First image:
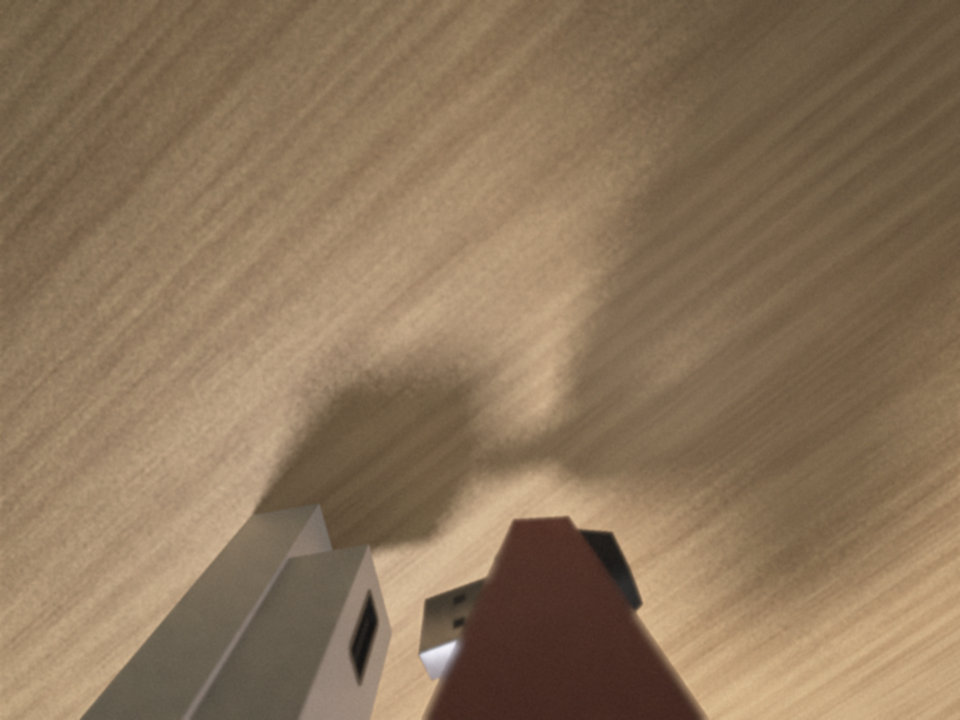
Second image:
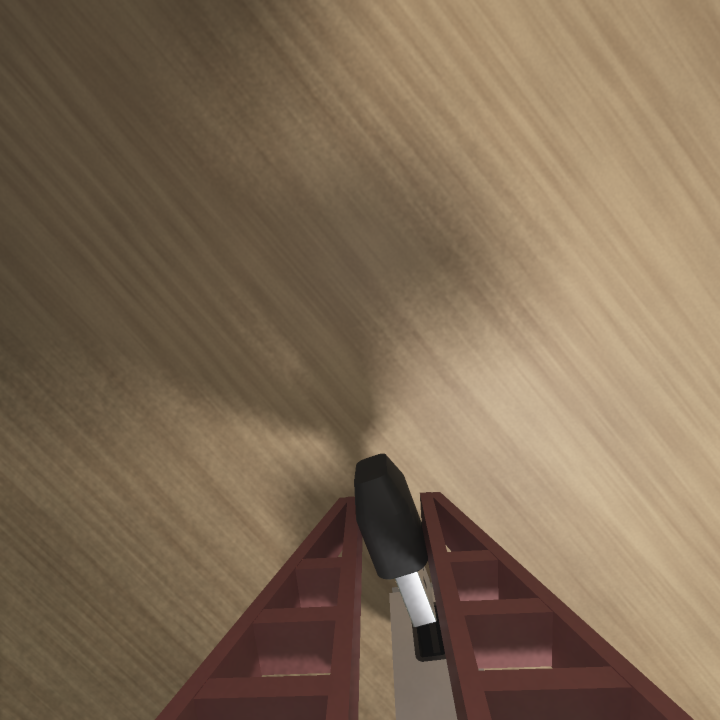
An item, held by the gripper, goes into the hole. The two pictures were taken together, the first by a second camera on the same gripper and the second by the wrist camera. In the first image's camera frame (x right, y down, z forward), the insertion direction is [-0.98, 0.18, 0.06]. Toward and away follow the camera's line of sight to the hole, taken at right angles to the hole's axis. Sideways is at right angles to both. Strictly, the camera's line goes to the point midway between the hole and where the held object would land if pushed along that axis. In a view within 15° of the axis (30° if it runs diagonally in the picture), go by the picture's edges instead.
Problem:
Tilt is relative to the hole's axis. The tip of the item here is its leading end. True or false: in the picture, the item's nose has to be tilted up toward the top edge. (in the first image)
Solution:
True

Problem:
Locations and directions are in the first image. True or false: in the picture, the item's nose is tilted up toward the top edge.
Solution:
False

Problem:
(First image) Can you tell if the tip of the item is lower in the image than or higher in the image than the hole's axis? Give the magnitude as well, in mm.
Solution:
lower, 1.7 mm

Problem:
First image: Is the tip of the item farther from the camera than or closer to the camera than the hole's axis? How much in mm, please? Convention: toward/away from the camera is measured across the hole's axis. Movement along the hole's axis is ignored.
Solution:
closer, 2.7 mm
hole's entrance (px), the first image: (364, 634)
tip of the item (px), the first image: (427, 637)
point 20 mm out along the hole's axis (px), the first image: (499, 612)
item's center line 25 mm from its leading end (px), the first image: (595, 577)
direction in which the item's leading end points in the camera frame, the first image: [-0.94, 0.35, 0.04]
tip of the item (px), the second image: (422, 602)
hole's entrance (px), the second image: (428, 629)
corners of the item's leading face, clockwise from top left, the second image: (409, 584), (429, 578), (437, 622), (413, 628)
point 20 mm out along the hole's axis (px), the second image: (413, 545)
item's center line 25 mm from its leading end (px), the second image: (378, 489)
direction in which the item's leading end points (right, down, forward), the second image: [0.35, 0.93, 0.12]
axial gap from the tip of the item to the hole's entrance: 9.7 mm
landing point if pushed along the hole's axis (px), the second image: (429, 643)
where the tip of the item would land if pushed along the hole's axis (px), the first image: (359, 648)

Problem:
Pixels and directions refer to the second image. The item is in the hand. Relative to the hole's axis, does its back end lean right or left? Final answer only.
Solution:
left

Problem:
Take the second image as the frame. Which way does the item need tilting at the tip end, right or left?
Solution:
Left
